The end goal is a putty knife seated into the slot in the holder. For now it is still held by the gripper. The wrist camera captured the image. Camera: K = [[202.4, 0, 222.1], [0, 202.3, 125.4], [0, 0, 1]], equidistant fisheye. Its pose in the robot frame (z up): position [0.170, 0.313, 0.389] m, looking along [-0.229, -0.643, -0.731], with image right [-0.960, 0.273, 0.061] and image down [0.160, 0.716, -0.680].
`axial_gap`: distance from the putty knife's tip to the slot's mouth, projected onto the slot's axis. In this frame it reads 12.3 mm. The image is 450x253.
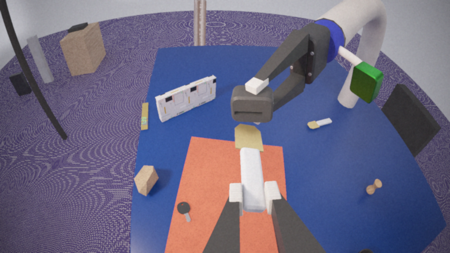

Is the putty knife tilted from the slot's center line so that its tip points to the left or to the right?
left

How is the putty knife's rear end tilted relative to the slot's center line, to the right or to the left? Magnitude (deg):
8° right

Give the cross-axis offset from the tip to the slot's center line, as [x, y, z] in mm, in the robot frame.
[0.4, -0.3, 4.9]

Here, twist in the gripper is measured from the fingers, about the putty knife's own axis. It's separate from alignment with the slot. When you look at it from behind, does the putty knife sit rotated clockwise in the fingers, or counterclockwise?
clockwise

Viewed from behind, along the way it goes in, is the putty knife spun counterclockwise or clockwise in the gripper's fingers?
clockwise

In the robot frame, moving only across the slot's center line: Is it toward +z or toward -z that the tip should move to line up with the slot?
+z

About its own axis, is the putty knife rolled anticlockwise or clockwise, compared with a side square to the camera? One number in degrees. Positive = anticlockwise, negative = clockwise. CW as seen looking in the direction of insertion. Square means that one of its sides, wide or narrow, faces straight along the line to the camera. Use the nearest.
-19

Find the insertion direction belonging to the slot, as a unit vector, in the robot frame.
[-0.43, -0.90, -0.03]

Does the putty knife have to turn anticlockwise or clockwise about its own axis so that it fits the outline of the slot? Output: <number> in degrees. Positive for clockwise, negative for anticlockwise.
-16

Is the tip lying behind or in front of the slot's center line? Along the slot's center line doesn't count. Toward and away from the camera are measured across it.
behind

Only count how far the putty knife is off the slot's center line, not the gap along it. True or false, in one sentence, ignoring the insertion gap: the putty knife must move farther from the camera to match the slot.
False, it must not move farther from the camera.

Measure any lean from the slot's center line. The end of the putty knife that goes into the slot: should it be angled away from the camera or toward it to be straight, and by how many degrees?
Toward the camera, 5°

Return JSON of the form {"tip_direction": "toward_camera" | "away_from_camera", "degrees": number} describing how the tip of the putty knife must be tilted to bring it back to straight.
{"tip_direction": "toward_camera", "degrees": 5}

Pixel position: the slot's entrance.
(248, 113)

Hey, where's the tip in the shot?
(247, 125)

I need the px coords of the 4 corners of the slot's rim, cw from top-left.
(234, 111), (262, 112), (262, 115), (234, 114)

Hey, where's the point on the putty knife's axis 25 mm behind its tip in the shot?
(248, 142)

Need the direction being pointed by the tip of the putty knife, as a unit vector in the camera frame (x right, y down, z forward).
[0.02, -0.64, 0.77]

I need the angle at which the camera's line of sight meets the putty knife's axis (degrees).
40

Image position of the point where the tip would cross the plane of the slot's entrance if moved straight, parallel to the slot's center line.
(248, 117)
